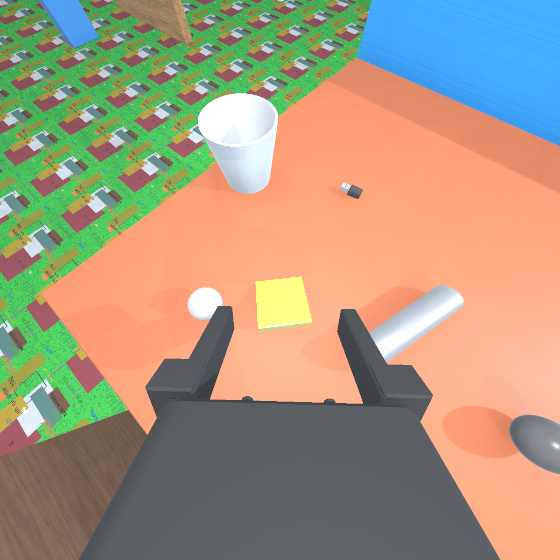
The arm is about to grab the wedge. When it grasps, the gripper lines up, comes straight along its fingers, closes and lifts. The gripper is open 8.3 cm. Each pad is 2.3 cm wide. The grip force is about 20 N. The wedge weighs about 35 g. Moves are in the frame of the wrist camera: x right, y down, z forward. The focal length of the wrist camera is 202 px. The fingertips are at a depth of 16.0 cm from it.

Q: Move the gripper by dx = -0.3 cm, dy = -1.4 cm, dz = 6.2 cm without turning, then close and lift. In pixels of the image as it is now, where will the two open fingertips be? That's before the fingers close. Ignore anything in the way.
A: (243, 294) and (319, 296)

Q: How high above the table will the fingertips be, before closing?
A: 1.5 cm

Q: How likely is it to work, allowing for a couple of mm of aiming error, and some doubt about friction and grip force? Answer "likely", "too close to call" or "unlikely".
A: too close to call
